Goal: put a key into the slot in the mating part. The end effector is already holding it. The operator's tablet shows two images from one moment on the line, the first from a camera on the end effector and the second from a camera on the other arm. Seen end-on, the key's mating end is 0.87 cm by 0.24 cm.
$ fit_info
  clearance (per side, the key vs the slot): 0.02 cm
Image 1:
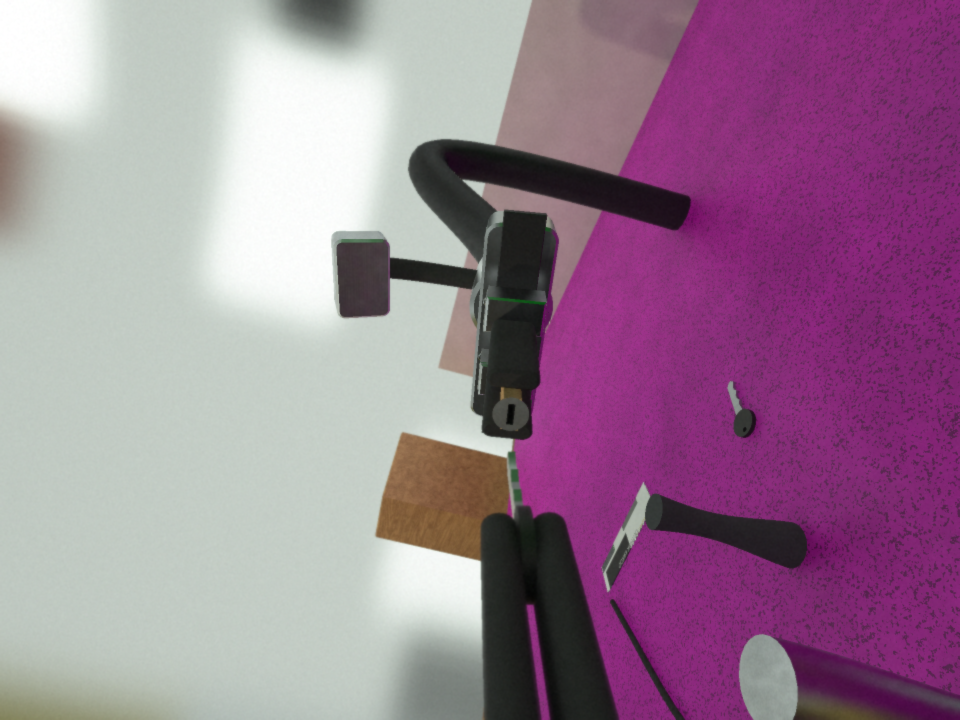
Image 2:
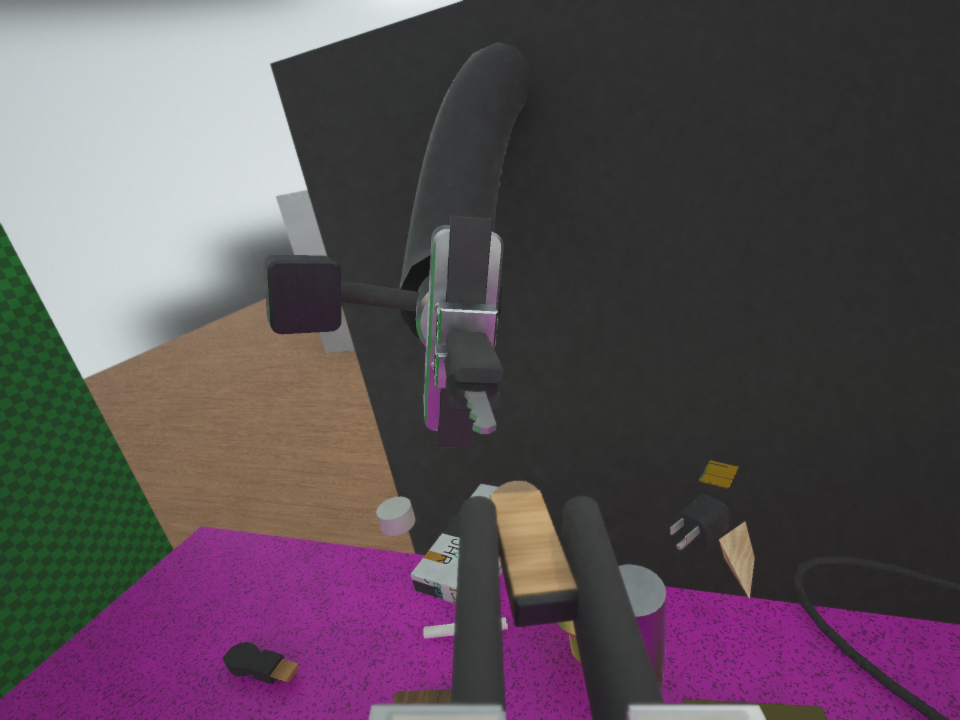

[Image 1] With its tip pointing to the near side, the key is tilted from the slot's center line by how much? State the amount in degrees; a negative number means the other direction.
1.1
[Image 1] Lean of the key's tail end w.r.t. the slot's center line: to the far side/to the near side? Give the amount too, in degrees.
1.1 degrees to the far side
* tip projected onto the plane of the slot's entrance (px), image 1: [509, 407]
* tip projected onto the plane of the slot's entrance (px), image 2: [503, 501]
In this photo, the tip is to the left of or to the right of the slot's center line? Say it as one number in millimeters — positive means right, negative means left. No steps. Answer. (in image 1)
-0.4
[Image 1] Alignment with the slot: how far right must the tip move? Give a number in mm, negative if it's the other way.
0.4
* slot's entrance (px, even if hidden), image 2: [515, 503]
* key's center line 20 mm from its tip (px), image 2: [478, 407]
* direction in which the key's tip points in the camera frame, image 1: [-0.02, -0.35, 0.94]
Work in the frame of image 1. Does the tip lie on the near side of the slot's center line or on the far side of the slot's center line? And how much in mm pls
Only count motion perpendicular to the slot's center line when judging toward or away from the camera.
3.2 mm to the near side
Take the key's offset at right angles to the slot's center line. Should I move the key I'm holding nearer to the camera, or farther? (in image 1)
I should move it farther.
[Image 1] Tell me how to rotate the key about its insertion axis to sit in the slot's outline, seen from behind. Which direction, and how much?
Clockwise, 5.1 degrees
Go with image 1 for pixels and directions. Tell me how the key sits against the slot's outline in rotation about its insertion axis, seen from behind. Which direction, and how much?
Counterclockwise, 5.1 degrees
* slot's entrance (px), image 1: [510, 414]
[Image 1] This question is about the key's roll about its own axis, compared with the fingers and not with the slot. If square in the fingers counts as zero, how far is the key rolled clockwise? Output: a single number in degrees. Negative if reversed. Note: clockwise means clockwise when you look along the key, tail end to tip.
0.0
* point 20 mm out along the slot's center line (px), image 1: [511, 438]
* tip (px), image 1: [510, 457]
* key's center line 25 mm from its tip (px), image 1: [517, 505]
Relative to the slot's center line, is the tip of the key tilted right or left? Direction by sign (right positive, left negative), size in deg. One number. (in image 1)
-3.7
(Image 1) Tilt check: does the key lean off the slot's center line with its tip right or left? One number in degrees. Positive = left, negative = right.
3.7
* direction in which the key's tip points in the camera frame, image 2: [0.12, 0.32, -0.94]
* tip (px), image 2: [484, 430]
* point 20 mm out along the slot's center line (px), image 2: [502, 462]
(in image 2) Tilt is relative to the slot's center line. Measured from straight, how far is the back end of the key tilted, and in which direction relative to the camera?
3.9°, away from the camera
